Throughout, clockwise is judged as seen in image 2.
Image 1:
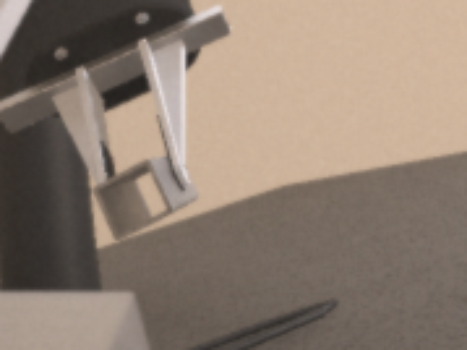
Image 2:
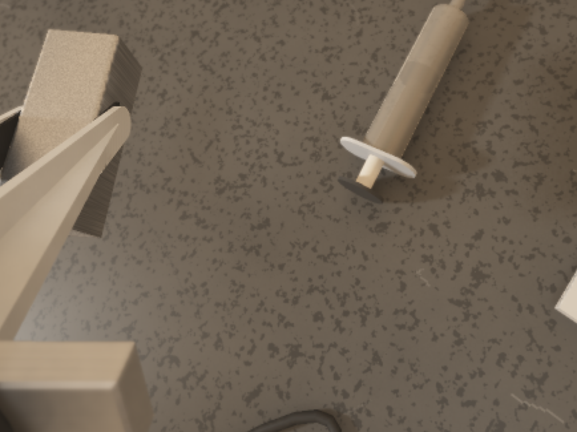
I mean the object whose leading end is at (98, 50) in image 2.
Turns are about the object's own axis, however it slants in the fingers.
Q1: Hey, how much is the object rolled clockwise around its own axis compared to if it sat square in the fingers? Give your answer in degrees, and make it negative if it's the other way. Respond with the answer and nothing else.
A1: 2.0
